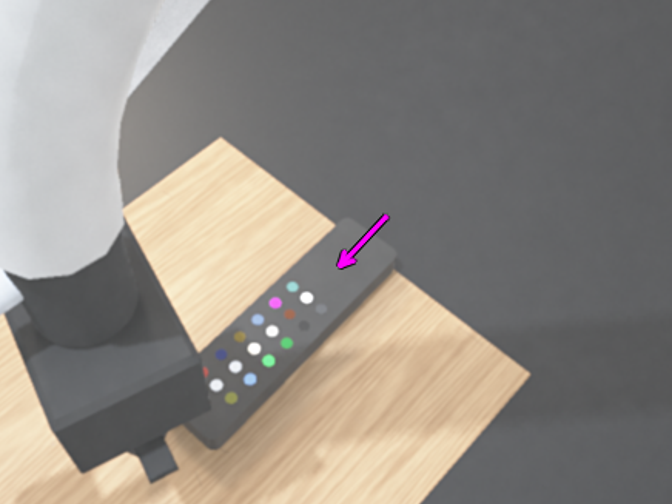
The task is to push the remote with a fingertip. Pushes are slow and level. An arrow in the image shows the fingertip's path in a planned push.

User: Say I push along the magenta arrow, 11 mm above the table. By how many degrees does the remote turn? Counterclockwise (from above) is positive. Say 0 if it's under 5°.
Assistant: 0
